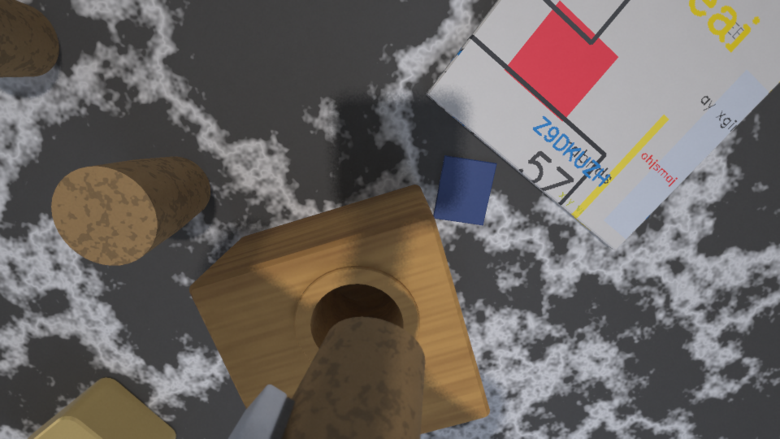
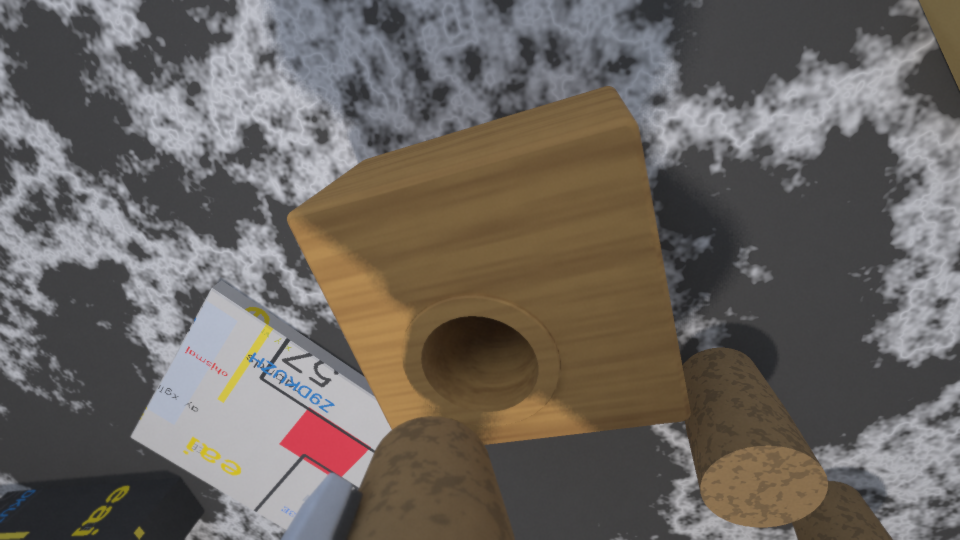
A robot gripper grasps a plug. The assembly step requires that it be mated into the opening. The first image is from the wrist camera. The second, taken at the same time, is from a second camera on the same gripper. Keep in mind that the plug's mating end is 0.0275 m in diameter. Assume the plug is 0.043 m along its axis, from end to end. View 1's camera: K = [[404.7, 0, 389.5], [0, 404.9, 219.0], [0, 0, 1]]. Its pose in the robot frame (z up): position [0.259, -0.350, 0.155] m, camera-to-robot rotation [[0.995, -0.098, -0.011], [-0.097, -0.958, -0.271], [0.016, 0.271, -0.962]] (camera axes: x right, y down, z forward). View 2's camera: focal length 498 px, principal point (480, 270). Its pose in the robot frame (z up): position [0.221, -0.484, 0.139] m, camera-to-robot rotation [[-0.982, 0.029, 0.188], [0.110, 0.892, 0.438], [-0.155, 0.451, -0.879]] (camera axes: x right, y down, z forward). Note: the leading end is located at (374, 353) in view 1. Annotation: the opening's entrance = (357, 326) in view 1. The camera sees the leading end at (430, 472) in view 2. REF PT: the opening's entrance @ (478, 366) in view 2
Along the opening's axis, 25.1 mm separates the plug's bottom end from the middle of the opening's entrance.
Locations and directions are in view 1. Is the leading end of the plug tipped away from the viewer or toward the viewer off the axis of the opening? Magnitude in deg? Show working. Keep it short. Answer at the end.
If it were straight, the plug would be seen about 34° from end-on
It's seen about 53° from end-on
Its rear end leans 53 - 34 = 19° away from the viewer, so its leading end points toward the viewer
Answer: Toward, 19°
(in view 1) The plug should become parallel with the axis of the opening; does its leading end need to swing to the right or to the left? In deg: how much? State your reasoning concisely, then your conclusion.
Leading end at (374, 353)
10 mm back along its center line: (363, 391)
If it were straight, that would be at (373, 381)
The difference has a component of 9.1 px to the left
At about 4.69 px/mm, that's 9.1 / 4.69 = 1.9 mm
Its rear end leans asin(1.9 / 10) = 11° that way, so its leading end points to the right
Answer: Left, 11°
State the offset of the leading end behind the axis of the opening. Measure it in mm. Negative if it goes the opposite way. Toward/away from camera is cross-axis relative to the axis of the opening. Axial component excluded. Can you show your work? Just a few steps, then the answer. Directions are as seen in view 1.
View 1: leading end at (374, 353), opening at (357, 326)
View 2: leading end at (430, 472), opening at (478, 366)
Let g be the gap along the axis, d the offset away from view 1's camera, and s the offset to the right in view 1
s ≈ 5.1 mm
In view 1 it looks 5.7 mm out along the axis: 0.51 g + 0.86 d - 0.03 s = 5.7
In view 2 it looks 22.5 mm out along the axis: 0.63 g - 0.77 d + 0.1 s = 22.5
Solving: g = 25.1 mm, d = -8.1 mm
Answer: -8.1
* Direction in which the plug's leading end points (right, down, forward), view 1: [0.21, -0.54, 0.82]
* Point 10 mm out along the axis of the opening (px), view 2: (471, 395)
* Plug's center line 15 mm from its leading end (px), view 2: (428, 523)
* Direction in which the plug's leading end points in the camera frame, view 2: [-0.07, -0.17, 0.98]
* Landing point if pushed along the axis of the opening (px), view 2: (455, 389)
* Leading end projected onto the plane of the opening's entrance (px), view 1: (376, 303)
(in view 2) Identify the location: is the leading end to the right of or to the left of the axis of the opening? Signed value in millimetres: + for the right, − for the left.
-3.9
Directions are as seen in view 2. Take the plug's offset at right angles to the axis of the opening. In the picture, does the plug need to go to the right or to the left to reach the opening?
It needs to go to the right.
